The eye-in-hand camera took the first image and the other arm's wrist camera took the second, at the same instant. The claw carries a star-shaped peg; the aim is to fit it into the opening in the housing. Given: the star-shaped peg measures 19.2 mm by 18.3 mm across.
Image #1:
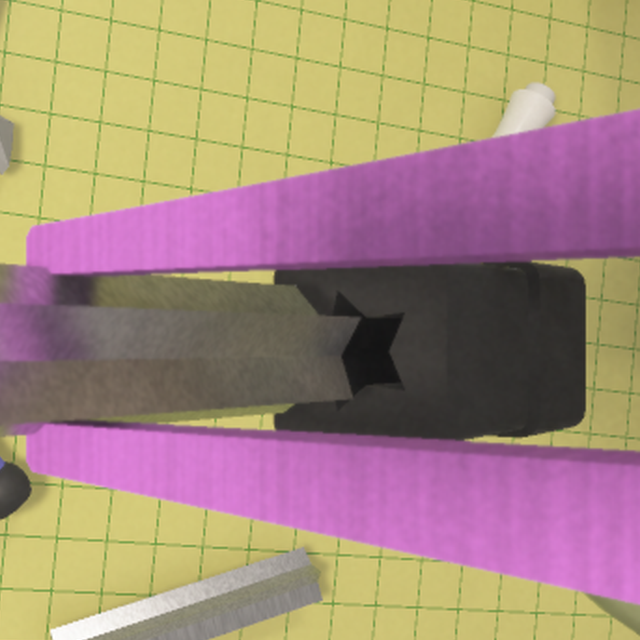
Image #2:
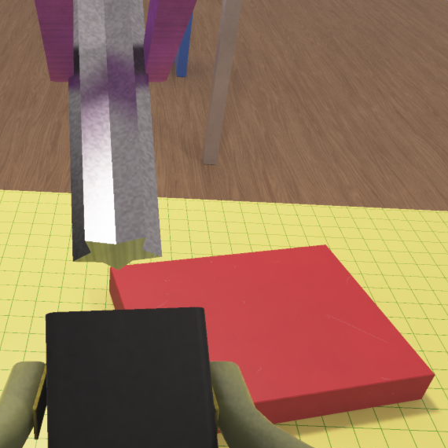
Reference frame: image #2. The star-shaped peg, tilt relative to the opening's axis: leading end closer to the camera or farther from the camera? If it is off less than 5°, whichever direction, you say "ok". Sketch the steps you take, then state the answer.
Leading end at (116, 254)
50 mm back along its center line: (107, 56)
If it were straight, that would be at (105, 53)
The difference has a component of 3.7 px farther from the camera
At about 2.85 px/mm, that's 3.7 / 2.85 = 1.3 mm
Its tail end leans asin(1.3 / 50) = 1° that way, so its leading end points closer to the camera
Answer: ok
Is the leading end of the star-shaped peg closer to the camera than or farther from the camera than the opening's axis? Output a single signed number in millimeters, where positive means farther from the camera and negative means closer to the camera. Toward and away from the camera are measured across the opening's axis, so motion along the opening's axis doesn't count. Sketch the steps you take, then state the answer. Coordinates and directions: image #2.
Image #2: leading end at (116, 254), opening at (120, 327)
Image #1: leading end at (307, 351), opening at (355, 351)
Let g be the gap along the axis, d the offset away from image #2's camera, and s the offset to the right in image #2
s ≈ 0.1 mm
In image #2 it looks 15.4 mm out along the axis: 0.98 g - 0.22 d = 15.4
In image #1 it looks 7.0 mm out along the axis: 0.44 g + 0.89 d - 0.11 s = 7.0
Solving: g = 15.7 mm, d = 0.1 mm
Answer: 0.1
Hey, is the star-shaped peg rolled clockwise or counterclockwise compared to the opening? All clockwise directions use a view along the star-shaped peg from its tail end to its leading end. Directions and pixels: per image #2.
clockwise
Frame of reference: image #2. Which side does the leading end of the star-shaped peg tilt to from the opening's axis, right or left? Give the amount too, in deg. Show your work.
Leading end at (116, 254)
50 mm back along its center line: (107, 56)
If it were straight, that would be at (105, 53)
The difference has a component of 1.3 px right
At about 4.26 px/mm, that's 1.3 / 4.26 = 0.3 mm
Its tail end leans asin(0.3 / 50) = 0° that way
Answer: 0°
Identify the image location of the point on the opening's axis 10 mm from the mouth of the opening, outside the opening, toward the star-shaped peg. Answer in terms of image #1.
(326, 351)
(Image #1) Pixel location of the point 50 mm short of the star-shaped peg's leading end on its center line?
(88, 353)
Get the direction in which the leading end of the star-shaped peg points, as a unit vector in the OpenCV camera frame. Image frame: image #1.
[0.64, 0.01, 0.76]
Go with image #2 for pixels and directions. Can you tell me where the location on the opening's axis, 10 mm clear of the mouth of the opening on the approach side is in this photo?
(118, 280)
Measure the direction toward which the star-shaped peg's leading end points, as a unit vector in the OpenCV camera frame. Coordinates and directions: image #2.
[0.05, 0.95, -0.32]
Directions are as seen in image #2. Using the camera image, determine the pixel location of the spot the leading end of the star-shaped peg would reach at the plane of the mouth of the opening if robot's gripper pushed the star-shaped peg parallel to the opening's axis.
(121, 328)
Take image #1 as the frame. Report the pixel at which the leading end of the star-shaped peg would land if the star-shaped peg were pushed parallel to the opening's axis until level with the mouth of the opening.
(355, 350)
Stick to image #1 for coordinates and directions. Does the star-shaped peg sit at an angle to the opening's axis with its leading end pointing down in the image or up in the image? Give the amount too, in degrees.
down, 1°
